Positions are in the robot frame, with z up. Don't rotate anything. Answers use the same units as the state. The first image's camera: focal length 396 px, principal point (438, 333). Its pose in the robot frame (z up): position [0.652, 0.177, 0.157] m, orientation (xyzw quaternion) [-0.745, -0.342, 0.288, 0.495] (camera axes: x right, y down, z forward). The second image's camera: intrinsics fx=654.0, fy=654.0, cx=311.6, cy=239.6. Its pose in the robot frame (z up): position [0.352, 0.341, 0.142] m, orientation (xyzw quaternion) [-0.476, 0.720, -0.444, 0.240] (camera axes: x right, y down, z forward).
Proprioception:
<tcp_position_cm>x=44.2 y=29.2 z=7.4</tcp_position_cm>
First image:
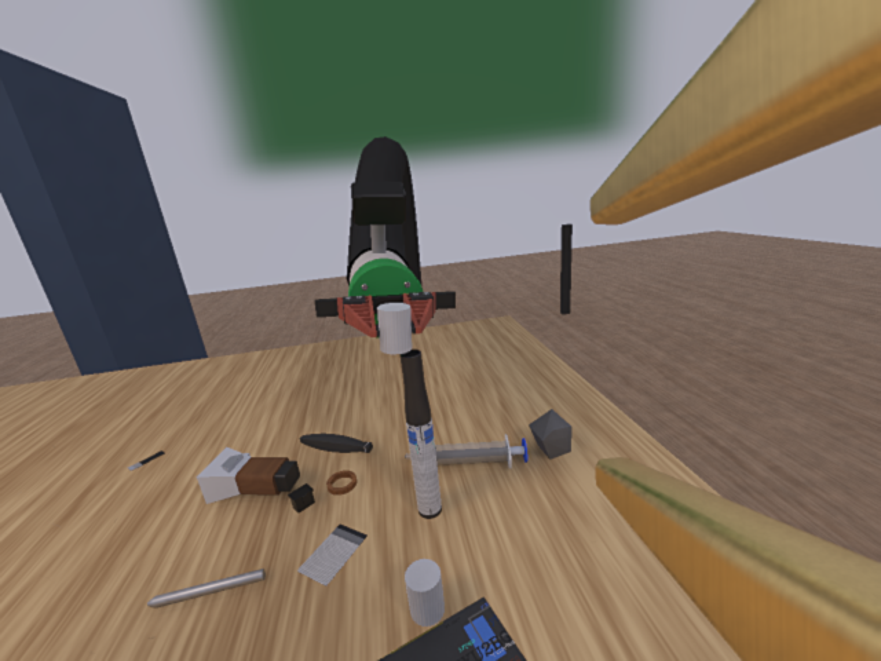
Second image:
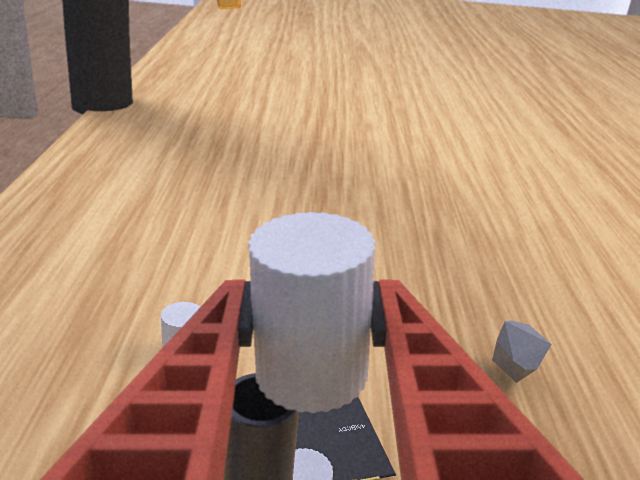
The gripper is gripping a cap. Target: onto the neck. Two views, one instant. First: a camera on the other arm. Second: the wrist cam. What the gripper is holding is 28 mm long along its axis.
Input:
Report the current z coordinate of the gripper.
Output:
7.4 cm
